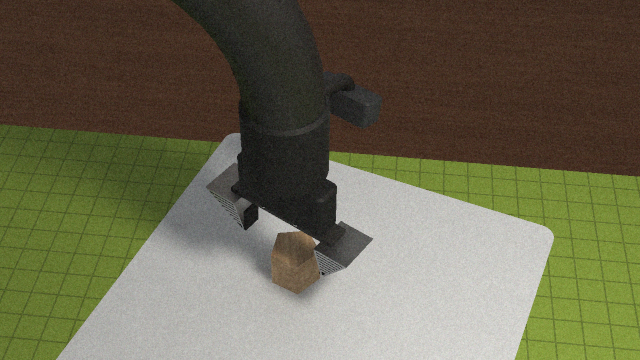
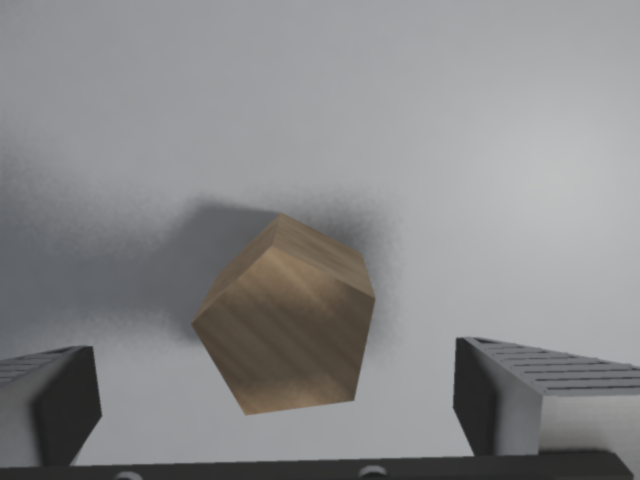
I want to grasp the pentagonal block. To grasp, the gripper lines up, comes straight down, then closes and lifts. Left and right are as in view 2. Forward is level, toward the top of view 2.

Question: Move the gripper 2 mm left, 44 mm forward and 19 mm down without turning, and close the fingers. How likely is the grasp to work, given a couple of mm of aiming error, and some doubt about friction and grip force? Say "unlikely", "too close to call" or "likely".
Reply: unlikely

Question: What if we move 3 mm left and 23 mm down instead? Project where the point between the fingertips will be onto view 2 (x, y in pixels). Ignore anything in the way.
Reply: (271, 335)

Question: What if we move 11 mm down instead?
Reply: (279, 354)

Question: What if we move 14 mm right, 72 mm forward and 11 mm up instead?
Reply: (344, 35)

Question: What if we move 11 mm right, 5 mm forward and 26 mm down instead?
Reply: (321, 311)

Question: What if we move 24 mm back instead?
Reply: (278, 468)

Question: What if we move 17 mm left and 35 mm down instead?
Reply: (224, 318)
